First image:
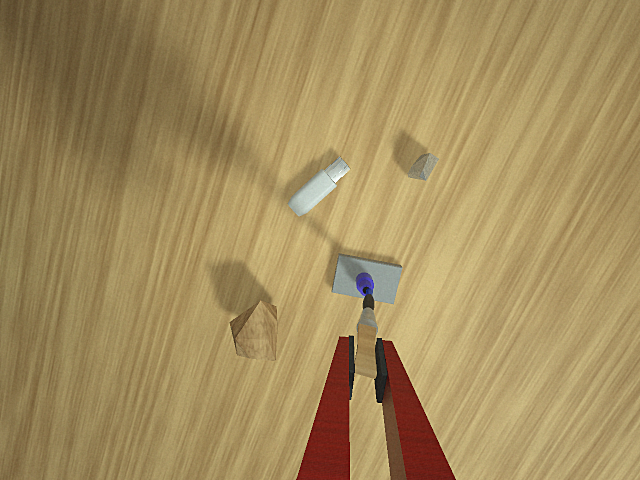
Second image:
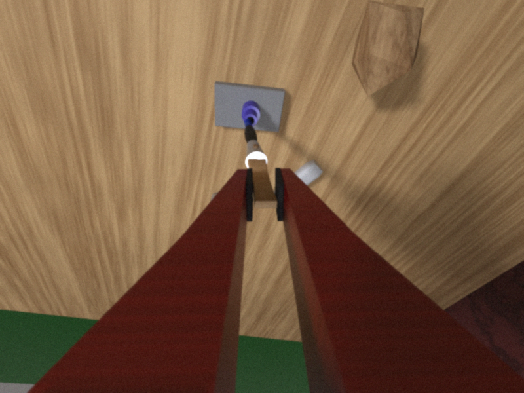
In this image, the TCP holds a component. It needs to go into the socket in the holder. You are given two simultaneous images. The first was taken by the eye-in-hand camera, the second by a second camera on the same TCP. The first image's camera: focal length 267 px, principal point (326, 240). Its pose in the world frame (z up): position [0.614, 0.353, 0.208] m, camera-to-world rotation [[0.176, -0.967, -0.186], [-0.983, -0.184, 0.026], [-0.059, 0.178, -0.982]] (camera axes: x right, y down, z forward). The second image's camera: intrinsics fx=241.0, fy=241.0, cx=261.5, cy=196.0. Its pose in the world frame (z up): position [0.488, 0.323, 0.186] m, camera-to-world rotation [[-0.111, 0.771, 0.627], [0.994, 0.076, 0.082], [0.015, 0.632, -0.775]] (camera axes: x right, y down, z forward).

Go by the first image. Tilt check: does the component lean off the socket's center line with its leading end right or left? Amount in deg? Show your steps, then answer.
Leading end at (369, 291)
50 mm back along its center line: (367, 327)
If it were straight, that would be at (378, 327)
The difference has a component of 11.3 px left
At about 1.99 px/mm, that's 11.3 / 1.99 = 5.7 mm
Its back end leans asin(5.7 / 50) = 7° that way, so its leading end points right
So: 7° right
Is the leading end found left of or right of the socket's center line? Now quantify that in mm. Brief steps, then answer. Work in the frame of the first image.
Leading end at (369, 291), socket at (366, 290)
Gap along the axis ≈ 1.9 mm
Pushed straight in, it lands at (369, 290)
Its miss has a component of 2.6 px right
Scale that way ≈ 1.45 px/mm
Offset = 2.6 / 1.45 = 1.8 mm
So: 1.8 mm right
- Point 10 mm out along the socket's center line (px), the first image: (367, 295)
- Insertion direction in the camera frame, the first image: [0.06, -0.18, 0.98]
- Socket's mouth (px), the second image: (250, 120)
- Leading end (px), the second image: (247, 122)
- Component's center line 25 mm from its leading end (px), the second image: (251, 138)
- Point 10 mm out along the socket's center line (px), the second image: (250, 126)
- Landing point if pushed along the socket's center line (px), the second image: (247, 121)
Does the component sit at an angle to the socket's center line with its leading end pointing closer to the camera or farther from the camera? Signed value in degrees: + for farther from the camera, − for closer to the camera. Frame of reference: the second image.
1
